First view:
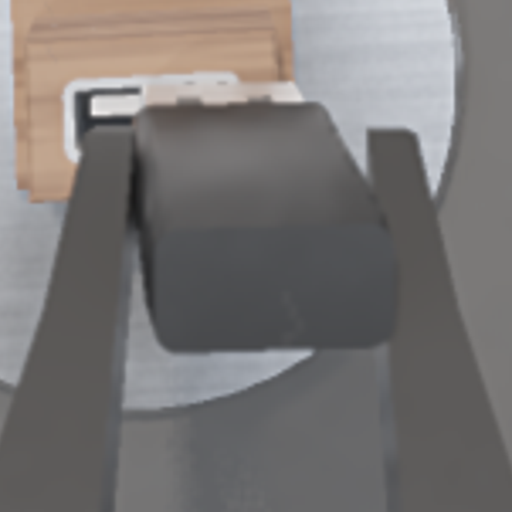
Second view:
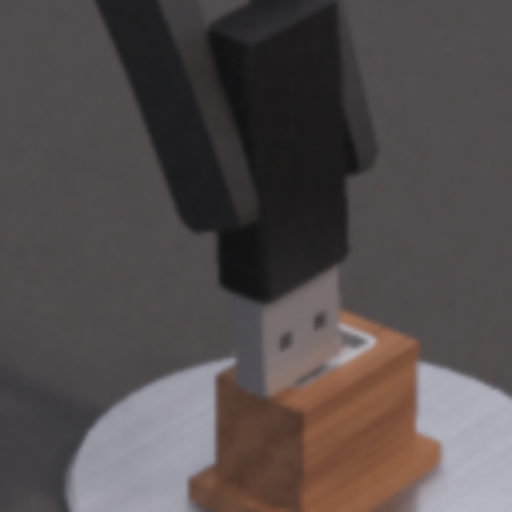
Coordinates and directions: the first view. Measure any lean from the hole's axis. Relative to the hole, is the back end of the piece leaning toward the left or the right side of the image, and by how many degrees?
Toward the right side, 3 degrees

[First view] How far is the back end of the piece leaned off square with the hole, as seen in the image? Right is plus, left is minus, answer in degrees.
3°

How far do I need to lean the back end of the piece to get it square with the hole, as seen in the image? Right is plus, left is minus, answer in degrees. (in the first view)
-3°

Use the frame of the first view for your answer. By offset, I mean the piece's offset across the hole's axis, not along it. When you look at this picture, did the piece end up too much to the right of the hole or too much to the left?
right

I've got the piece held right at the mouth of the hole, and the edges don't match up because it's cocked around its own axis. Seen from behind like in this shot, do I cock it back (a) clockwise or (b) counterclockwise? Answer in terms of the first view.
b

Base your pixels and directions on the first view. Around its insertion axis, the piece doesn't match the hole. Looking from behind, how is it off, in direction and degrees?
Clockwise by 3°

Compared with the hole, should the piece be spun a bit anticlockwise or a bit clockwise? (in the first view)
anticlockwise
